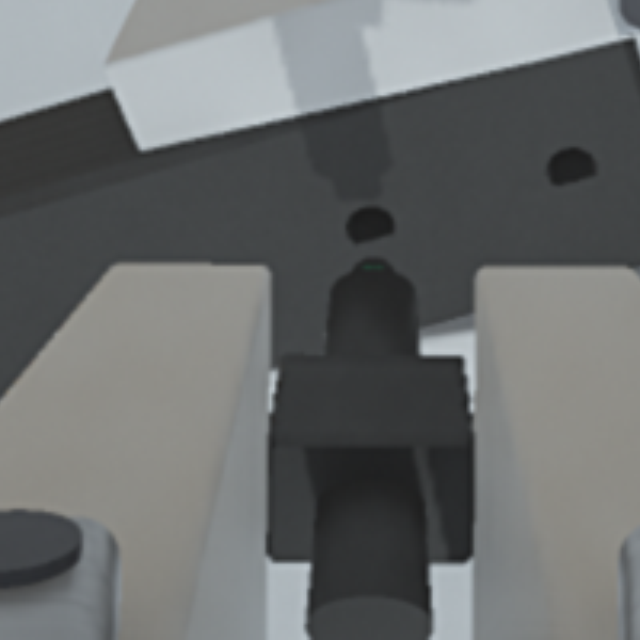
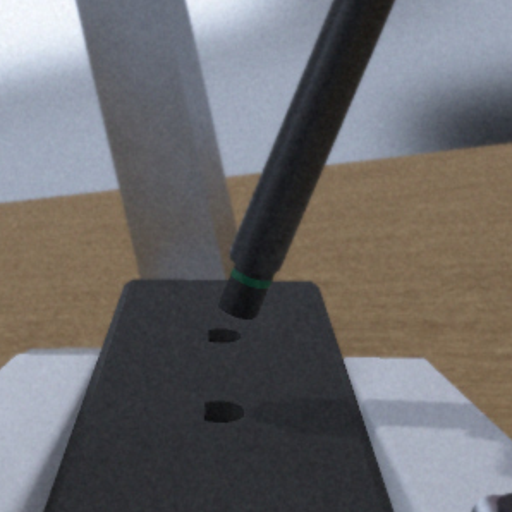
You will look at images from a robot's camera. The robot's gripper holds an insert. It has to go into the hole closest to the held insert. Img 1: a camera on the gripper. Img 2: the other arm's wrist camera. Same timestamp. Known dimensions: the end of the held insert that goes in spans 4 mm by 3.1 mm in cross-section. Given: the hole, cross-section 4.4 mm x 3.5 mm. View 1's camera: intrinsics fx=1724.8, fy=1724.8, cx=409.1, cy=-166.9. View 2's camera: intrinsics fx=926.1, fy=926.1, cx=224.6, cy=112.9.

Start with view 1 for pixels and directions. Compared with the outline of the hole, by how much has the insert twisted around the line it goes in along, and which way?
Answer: Clockwise, 19°.
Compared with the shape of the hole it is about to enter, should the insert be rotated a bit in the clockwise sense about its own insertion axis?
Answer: No
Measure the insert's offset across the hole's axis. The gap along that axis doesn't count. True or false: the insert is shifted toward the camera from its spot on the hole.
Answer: True
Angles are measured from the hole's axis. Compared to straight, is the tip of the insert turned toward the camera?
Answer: No
